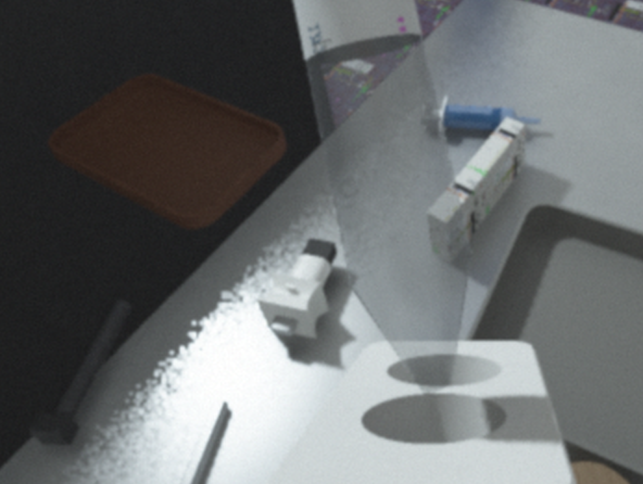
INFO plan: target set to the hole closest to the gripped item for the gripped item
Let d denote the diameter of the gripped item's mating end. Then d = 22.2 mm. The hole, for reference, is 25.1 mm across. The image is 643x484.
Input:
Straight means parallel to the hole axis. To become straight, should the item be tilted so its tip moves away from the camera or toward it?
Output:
It should be tilted so its tip moves toward the camera.
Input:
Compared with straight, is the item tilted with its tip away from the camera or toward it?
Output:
It's tilted with its tip away from the camera.
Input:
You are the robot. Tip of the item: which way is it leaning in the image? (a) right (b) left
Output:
a
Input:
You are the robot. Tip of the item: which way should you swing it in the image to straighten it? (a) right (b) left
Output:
b
